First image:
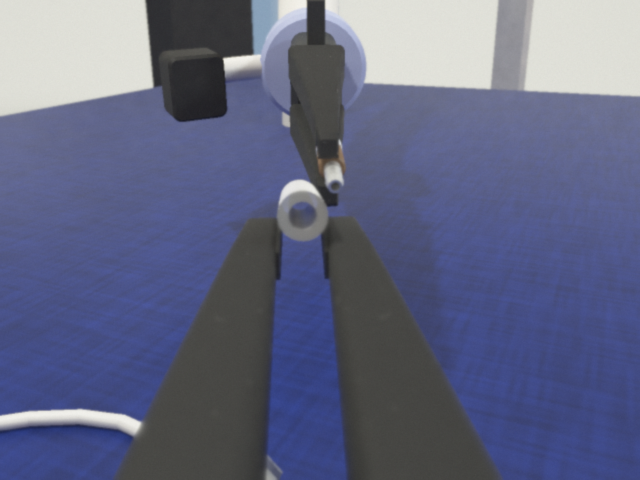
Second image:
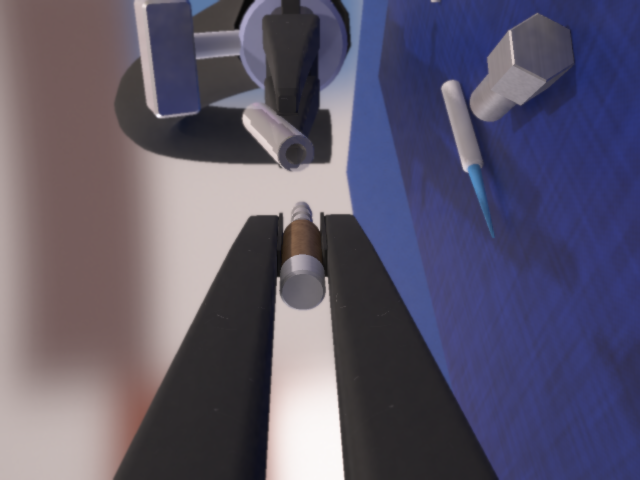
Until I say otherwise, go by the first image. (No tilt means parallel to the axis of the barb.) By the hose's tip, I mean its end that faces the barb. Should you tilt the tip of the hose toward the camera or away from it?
toward

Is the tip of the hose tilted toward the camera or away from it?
away

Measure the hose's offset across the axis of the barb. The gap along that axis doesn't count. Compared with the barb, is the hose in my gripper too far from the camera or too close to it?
It's too close to the camera.

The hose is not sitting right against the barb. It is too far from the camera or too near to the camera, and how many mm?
Too near to the camera, by 2.1 mm.

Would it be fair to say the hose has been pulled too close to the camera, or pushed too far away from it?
pulled

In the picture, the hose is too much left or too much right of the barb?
Too much left

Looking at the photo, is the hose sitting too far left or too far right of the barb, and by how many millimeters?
Too far left, 10.5 mm

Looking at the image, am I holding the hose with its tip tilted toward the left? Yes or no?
Yes

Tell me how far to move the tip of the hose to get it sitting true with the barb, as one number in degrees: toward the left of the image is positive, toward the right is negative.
-2°

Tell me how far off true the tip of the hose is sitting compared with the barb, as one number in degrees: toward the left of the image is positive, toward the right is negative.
2°
